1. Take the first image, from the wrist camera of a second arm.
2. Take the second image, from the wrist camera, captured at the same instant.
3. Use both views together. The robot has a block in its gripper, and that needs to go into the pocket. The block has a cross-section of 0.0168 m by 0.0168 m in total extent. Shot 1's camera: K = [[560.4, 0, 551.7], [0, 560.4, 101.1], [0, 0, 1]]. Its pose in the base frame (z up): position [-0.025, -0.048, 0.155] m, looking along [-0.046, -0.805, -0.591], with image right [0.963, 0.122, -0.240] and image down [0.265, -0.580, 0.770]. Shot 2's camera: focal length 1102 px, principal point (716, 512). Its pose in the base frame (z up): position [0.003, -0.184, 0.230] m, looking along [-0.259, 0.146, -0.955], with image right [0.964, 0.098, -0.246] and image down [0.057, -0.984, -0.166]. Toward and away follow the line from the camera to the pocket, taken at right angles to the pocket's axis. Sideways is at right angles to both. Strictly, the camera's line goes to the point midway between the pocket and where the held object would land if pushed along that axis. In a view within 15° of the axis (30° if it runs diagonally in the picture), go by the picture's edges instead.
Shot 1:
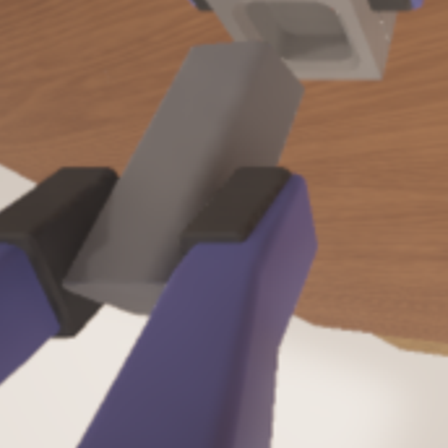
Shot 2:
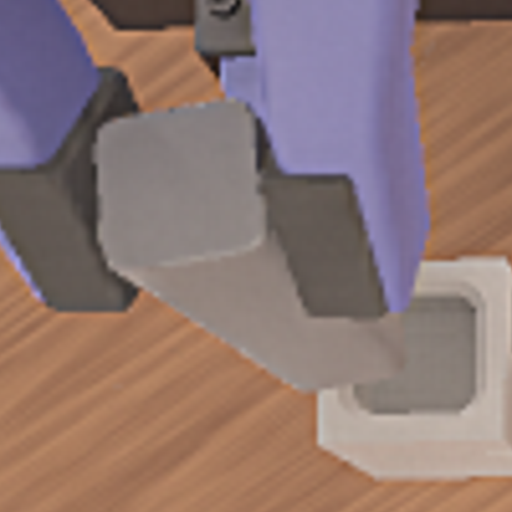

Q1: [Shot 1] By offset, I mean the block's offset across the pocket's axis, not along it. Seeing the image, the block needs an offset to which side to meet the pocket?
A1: The right
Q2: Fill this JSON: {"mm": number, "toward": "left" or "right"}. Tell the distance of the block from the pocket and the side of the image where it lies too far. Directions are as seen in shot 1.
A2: {"mm": 6, "toward": "left"}
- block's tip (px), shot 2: (344, 328)
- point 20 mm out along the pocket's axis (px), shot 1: (271, 118)
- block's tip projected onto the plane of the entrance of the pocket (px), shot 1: (263, 37)
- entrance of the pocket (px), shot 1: (299, 39)
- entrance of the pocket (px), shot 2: (412, 350)
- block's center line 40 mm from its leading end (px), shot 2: (203, 205)
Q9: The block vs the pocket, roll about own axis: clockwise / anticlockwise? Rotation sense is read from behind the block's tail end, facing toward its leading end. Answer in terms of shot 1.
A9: anticlockwise
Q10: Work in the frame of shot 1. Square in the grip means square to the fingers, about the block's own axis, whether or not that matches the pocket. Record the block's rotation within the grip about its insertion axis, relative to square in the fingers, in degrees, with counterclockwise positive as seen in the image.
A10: +11°
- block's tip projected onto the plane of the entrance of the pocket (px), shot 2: (364, 347)
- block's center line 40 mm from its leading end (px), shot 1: (162, 267)
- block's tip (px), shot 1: (250, 70)
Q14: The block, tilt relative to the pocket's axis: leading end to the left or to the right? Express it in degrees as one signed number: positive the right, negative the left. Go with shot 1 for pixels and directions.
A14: 2
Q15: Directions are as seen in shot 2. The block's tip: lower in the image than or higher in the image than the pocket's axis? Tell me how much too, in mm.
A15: 0 mm
